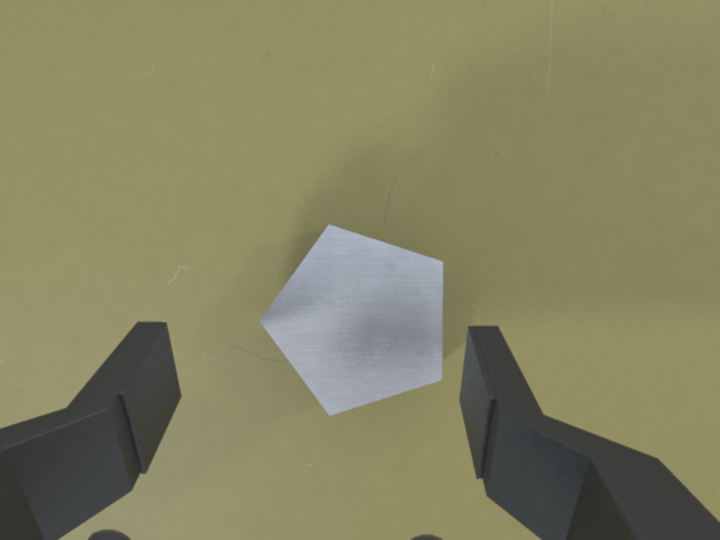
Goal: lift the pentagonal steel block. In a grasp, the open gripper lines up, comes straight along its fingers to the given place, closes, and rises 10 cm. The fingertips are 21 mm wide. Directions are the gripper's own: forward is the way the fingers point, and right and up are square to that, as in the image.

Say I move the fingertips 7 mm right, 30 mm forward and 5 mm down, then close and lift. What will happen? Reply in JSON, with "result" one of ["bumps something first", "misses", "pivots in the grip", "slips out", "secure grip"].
{"result": "secure grip"}
